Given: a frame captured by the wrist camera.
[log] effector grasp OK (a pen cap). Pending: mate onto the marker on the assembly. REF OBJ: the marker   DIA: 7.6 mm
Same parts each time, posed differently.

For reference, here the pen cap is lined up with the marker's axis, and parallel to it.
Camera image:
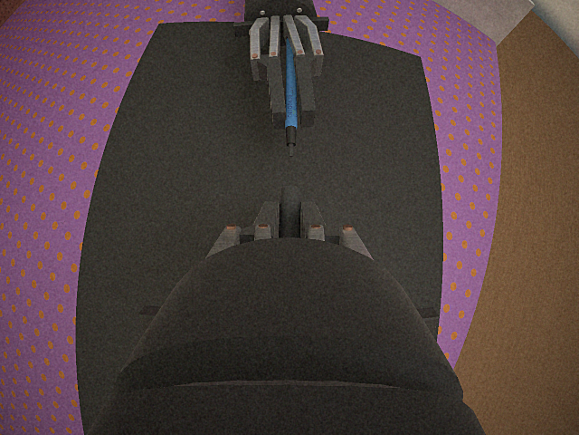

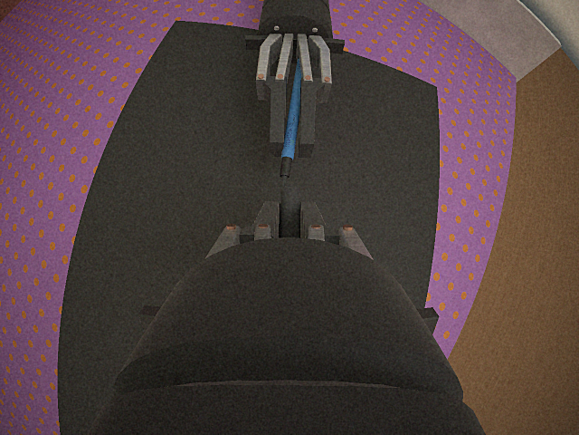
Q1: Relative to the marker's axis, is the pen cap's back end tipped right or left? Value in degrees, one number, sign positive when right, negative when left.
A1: +8
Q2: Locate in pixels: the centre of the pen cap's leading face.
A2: (290, 188)
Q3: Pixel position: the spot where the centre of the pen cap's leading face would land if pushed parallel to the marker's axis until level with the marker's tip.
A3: (290, 187)
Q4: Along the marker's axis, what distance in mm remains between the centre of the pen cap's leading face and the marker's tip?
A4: 1 mm

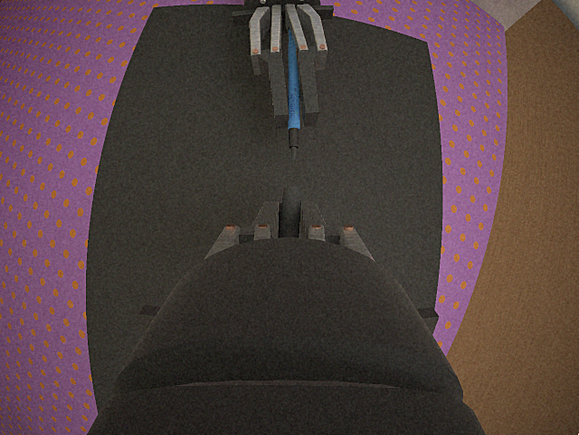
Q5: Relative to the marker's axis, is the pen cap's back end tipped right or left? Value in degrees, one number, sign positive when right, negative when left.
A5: -4
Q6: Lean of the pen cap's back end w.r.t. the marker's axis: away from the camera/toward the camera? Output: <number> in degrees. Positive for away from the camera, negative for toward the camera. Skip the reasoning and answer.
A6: -9
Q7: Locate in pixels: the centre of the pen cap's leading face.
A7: (292, 188)
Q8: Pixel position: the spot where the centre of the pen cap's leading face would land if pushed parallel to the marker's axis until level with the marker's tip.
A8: (293, 159)
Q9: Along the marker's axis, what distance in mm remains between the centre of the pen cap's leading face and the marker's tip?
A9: 21 mm

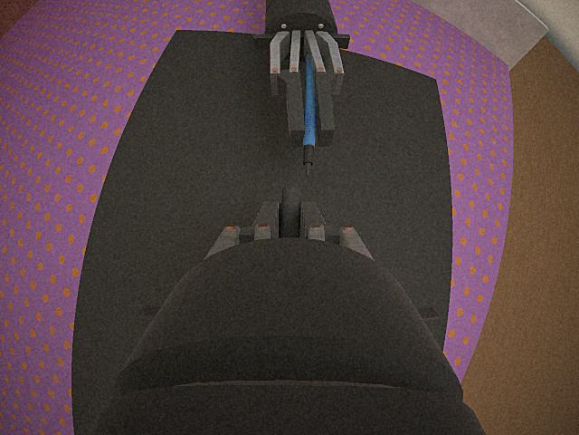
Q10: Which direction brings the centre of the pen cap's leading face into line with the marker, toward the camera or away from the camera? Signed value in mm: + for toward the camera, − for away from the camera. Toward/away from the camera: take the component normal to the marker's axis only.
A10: -1
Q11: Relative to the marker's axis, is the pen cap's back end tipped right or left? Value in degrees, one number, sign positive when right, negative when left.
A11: +1
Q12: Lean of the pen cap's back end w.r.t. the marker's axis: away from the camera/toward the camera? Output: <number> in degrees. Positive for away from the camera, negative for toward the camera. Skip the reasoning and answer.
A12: +4
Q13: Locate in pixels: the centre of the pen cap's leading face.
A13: (292, 188)
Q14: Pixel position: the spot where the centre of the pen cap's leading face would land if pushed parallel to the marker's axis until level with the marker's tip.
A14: (292, 174)
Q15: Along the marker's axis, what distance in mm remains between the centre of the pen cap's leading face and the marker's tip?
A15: 10 mm
